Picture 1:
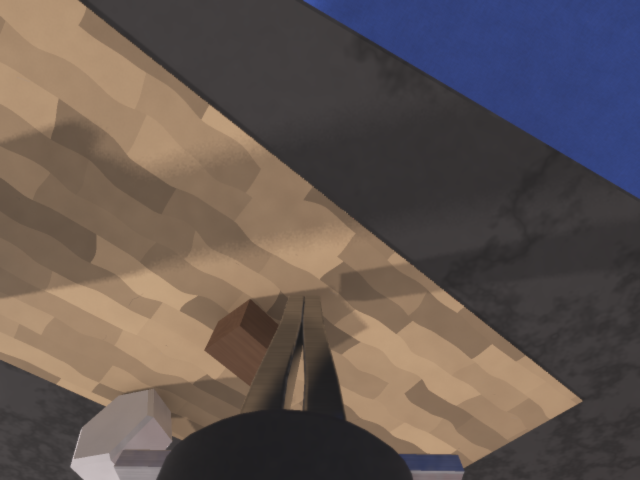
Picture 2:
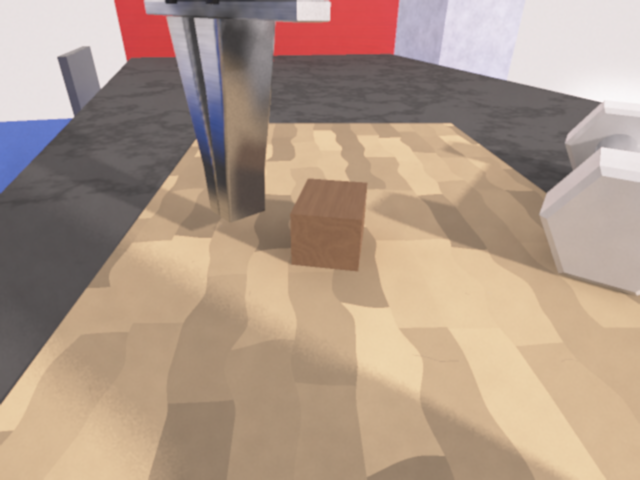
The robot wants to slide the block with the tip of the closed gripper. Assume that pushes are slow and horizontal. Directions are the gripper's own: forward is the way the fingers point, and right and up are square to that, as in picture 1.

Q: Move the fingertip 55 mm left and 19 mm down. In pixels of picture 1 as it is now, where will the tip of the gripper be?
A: (221, 331)

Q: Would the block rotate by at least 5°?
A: Yes.

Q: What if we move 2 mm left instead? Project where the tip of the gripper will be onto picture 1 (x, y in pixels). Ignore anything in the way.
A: (302, 309)

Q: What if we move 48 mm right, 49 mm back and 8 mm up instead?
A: (400, 364)
